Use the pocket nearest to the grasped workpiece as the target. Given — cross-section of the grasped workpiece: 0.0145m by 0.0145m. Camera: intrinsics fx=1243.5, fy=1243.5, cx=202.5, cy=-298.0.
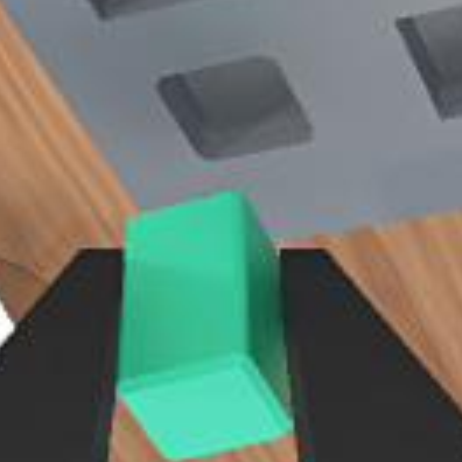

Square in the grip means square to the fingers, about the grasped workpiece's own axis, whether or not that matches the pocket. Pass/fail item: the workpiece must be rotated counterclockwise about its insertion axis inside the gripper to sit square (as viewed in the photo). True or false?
False
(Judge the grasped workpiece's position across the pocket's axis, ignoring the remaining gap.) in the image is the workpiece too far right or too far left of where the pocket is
too far left
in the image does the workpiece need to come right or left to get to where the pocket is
right
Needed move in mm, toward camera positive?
8 mm
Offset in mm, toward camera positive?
-8 mm
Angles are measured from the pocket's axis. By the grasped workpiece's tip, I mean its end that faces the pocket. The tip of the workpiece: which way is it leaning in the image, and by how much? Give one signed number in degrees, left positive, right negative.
6°
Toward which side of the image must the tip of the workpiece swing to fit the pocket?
Right
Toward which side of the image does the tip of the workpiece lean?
Left
